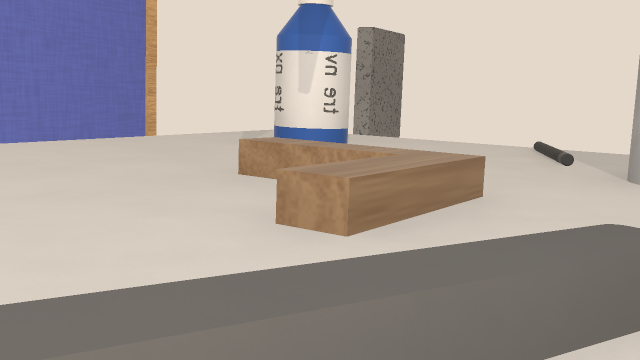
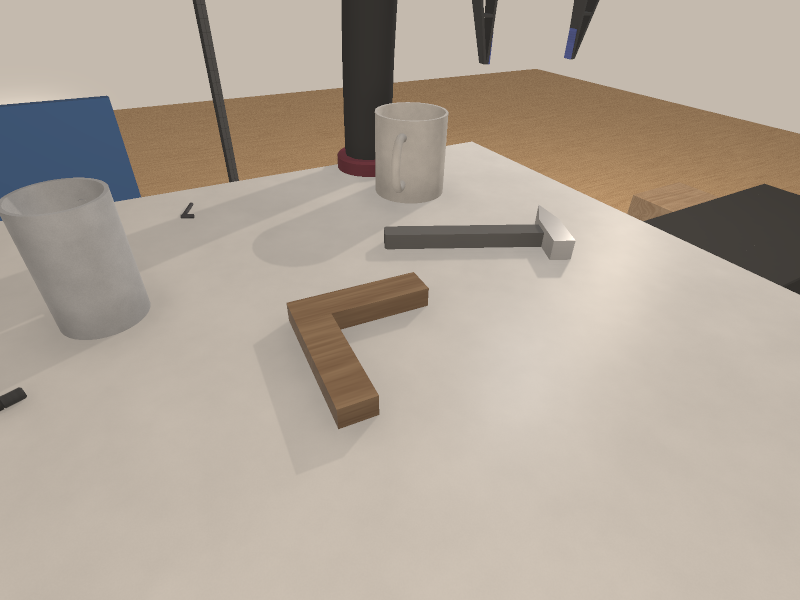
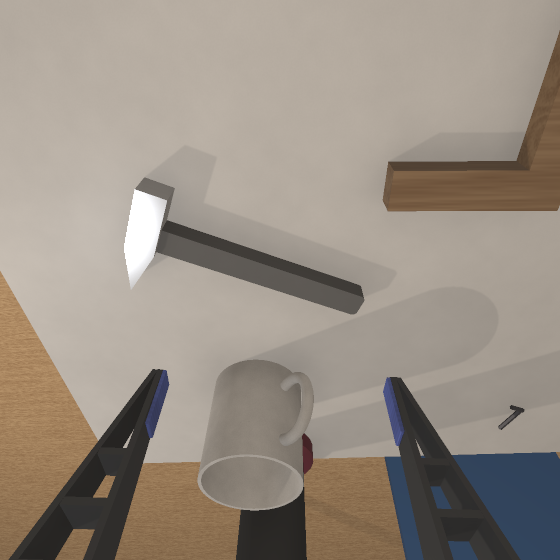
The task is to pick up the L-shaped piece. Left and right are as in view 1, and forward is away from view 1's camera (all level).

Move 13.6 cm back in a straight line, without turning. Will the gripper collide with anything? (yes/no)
no
